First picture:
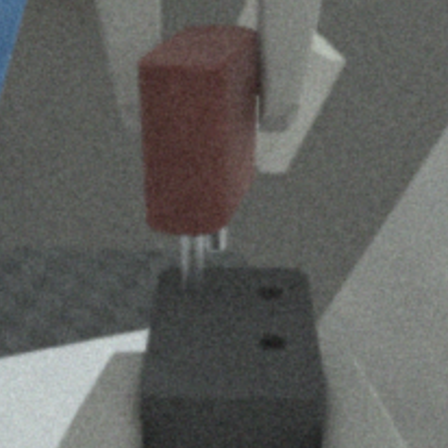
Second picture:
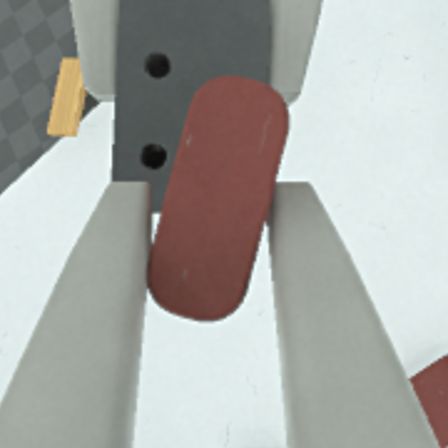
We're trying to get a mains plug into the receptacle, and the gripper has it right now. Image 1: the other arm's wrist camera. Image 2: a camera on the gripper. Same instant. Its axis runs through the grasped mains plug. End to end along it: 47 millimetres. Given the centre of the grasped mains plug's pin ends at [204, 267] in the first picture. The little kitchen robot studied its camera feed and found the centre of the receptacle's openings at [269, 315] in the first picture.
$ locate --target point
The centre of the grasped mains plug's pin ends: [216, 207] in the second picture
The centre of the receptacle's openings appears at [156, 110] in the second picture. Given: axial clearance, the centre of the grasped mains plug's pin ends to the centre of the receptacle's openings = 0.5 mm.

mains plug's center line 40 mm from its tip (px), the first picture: [202, 79]
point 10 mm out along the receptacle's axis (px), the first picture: [271, 269]
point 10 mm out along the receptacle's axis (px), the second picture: [153, 103]
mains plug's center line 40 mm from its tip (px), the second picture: [218, 198]
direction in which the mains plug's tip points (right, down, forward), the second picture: [-0.01, 0.12, 0.99]
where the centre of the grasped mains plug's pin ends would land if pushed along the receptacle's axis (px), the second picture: [216, 207]
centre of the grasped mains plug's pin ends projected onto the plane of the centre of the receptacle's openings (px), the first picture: [204, 269]
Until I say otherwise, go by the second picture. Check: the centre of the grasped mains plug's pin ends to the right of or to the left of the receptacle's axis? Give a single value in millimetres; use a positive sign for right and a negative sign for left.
12.5
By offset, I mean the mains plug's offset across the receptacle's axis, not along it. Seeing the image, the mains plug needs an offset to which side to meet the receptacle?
The left
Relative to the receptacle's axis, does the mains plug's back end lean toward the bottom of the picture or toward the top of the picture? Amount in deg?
0°
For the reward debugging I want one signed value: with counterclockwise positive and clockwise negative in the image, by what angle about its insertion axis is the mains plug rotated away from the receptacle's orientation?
-13°
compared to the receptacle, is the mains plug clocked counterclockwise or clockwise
clockwise
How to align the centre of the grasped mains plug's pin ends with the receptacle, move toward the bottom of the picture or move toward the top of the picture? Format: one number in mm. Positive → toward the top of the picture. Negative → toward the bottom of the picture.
20.1
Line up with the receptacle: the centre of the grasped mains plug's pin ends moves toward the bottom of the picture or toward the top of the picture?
up
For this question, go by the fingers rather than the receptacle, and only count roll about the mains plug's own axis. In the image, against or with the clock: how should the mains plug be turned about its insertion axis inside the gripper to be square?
against the clock
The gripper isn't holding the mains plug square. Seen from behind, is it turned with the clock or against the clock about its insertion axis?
It's turned with the clock.
